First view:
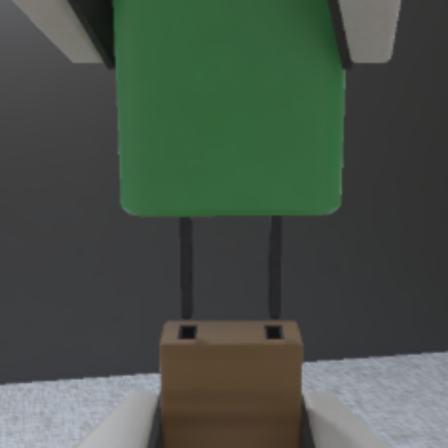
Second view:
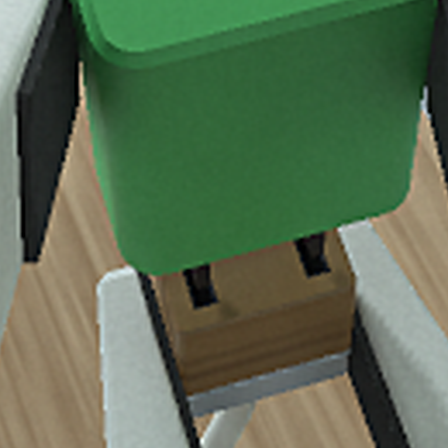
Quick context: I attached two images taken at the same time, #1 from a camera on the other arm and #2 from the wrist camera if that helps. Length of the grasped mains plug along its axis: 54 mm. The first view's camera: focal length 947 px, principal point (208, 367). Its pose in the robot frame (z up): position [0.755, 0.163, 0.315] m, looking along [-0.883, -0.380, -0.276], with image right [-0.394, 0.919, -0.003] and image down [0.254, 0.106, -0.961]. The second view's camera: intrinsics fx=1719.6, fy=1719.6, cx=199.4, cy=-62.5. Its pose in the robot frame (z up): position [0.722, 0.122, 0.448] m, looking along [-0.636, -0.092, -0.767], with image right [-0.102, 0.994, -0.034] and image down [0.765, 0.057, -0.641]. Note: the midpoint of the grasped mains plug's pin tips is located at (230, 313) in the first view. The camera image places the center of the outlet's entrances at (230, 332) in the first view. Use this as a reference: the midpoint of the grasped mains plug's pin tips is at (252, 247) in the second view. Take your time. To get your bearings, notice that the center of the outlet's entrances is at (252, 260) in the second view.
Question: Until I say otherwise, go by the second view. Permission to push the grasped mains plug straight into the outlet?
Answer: Yes. It's lined up and straight, so push it straight in.
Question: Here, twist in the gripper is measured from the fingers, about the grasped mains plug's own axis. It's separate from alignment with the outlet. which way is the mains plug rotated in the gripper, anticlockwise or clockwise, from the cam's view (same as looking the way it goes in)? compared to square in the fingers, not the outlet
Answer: anticlockwise
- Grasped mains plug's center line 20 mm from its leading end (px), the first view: (230, 175)
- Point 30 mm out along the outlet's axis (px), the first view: (230, 121)
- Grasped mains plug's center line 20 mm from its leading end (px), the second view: (251, 154)
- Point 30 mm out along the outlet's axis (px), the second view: (252, 117)
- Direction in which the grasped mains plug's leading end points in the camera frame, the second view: [0.02, 0.60, 0.80]
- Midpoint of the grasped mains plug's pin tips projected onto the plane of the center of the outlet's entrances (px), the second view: (252, 258)
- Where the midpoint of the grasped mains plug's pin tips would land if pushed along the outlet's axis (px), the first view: (230, 331)
